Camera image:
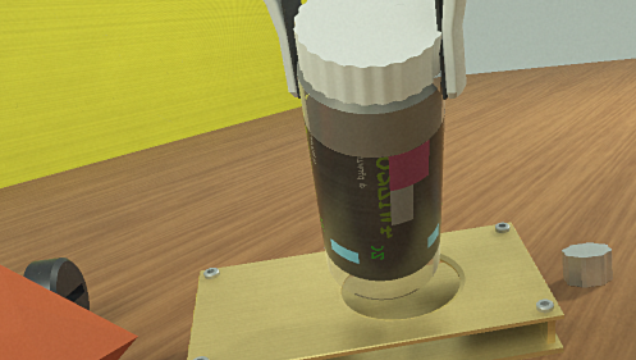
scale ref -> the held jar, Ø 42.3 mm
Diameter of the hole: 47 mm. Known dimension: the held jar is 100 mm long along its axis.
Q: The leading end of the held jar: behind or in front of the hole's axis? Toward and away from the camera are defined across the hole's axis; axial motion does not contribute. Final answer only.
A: In front

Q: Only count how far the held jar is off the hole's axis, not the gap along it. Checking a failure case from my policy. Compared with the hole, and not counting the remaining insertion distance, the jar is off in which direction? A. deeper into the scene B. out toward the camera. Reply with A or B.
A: B

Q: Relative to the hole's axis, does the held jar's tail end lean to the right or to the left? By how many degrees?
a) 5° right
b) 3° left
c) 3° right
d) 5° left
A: c

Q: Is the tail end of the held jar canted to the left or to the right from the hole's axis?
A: Right

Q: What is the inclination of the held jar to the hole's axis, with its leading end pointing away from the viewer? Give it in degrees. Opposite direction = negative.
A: 20

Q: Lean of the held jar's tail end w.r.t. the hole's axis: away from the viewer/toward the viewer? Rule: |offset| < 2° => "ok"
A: Toward

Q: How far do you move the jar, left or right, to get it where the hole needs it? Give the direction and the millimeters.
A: 5.2 mm right

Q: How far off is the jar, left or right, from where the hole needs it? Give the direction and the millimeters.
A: 5.2 mm left
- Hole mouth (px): (400, 282)
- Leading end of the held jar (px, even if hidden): (383, 257)
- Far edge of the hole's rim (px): (396, 252)
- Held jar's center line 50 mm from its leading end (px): (377, 159)
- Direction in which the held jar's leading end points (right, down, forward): [0.00, 0.59, 0.81]
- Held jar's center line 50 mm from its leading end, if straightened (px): (367, 131)
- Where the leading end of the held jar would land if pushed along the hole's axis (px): (387, 290)
